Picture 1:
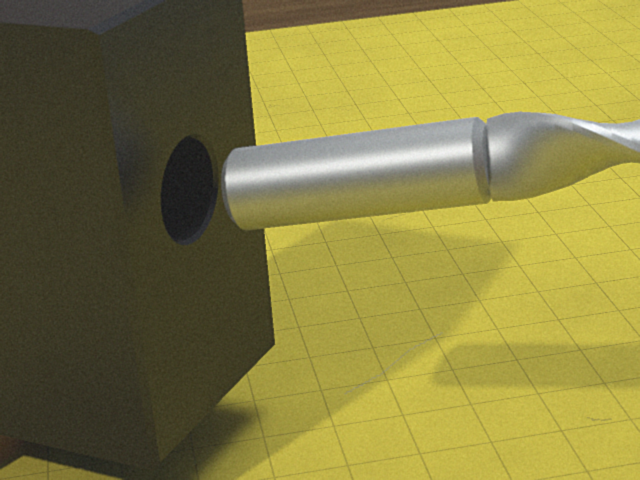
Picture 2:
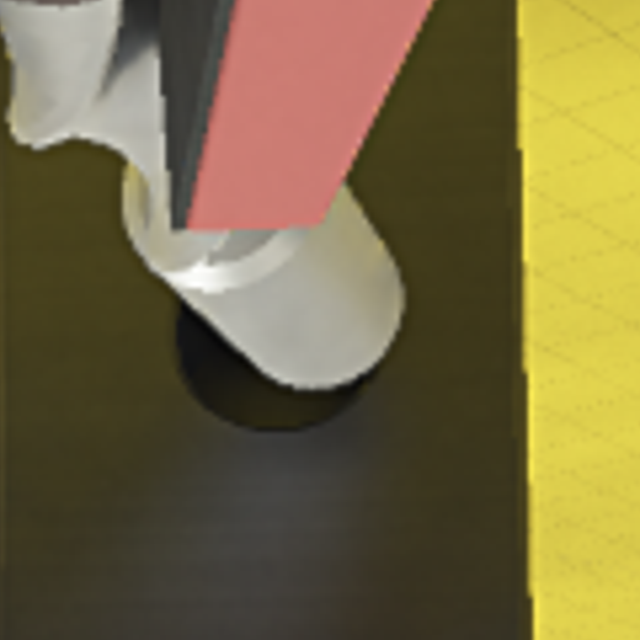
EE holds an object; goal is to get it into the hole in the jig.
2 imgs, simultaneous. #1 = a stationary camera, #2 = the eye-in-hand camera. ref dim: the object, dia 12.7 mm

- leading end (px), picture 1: [234, 190]
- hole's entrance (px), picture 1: [190, 189]
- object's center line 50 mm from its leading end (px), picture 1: [558, 151]
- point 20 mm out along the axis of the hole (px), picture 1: [302, 204]
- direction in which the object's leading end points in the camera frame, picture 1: [-0.94, 0.10, 0.32]
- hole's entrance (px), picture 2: [278, 326]
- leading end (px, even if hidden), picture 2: [320, 307]
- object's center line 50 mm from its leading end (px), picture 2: [184, 144]
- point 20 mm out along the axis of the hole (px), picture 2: [284, 228]
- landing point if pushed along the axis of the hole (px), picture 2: [316, 352]
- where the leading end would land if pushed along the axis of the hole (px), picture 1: [179, 183]

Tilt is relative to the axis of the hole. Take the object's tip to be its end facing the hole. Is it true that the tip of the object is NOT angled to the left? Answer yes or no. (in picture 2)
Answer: yes

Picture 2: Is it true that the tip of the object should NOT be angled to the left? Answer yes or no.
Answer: no

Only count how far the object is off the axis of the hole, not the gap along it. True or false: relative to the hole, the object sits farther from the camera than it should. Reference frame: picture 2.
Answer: False

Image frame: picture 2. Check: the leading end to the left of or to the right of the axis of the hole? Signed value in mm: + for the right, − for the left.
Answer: 3.1

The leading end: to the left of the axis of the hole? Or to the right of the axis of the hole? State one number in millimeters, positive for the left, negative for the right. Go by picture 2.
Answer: -3.1

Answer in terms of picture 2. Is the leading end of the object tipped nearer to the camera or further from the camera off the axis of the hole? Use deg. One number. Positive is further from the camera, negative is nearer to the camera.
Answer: 10

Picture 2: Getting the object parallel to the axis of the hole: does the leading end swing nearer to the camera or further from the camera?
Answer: nearer

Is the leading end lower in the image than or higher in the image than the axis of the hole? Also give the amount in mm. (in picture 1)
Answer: higher, 0.8 mm
